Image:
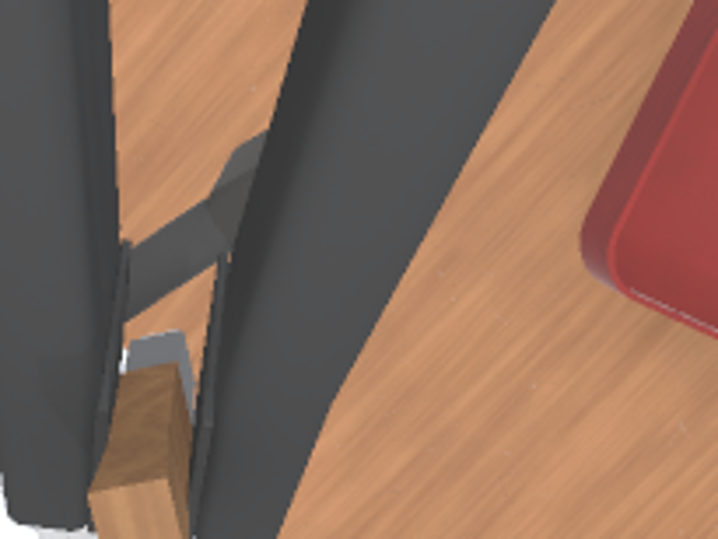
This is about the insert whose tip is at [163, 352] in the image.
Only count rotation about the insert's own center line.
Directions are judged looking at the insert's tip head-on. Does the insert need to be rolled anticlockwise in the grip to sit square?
Yes

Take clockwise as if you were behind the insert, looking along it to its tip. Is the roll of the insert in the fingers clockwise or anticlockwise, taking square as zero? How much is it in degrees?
Anticlockwise, 20°

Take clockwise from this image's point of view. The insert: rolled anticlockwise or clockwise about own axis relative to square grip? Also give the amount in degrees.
Anticlockwise, 20°

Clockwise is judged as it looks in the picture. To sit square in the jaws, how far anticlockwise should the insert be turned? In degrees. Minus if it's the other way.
-20
